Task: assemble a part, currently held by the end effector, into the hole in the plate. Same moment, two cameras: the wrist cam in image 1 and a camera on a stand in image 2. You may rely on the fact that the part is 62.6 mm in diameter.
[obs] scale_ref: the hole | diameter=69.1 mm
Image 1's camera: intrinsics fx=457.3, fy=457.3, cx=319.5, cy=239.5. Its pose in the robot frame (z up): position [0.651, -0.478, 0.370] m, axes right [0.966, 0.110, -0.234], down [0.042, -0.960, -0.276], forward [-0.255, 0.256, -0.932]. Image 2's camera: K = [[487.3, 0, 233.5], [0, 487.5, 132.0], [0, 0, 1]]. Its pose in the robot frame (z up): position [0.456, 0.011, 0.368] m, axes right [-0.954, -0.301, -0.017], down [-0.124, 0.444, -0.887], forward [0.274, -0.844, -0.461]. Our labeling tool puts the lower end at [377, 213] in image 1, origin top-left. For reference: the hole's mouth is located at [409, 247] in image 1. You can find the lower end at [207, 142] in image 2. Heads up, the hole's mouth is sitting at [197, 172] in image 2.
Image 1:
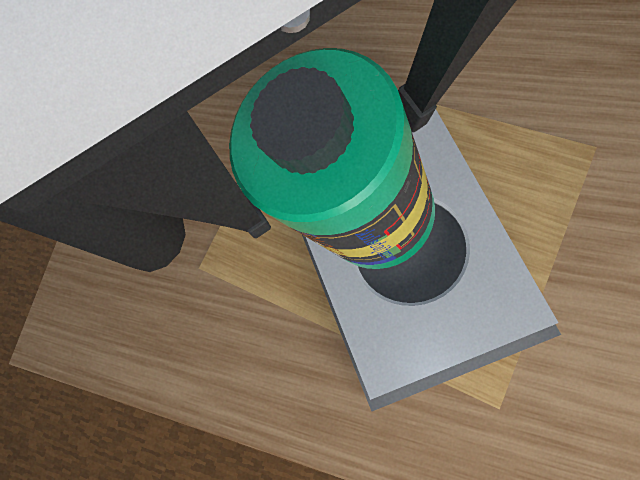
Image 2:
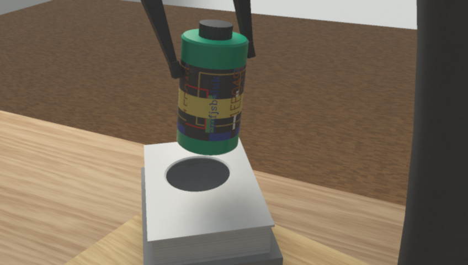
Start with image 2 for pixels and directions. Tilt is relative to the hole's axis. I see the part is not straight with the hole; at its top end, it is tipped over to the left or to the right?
It is tipped to the right.
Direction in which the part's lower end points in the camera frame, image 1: [0.33, 0.20, 0.92]

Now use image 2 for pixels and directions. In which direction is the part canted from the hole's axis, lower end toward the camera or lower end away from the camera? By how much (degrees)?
Toward, 2.3°

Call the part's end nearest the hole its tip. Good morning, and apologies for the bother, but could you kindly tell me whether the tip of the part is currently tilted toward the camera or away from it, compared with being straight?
Toward

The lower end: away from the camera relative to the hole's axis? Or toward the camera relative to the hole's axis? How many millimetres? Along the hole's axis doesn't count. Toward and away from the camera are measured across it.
Toward, 13 mm

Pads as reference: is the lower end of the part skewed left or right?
Left
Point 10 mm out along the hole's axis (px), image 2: [197, 164]
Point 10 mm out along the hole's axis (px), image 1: [408, 243]
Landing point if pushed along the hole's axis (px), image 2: [209, 178]
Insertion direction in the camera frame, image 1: [0.23, 0.28, 0.93]
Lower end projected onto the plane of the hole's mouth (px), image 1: [385, 235]

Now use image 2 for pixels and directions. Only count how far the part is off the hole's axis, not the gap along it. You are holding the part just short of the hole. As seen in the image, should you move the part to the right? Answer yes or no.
No

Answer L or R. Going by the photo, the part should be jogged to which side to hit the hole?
L
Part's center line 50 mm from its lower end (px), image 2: [210, 96]
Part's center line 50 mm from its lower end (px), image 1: [354, 185]
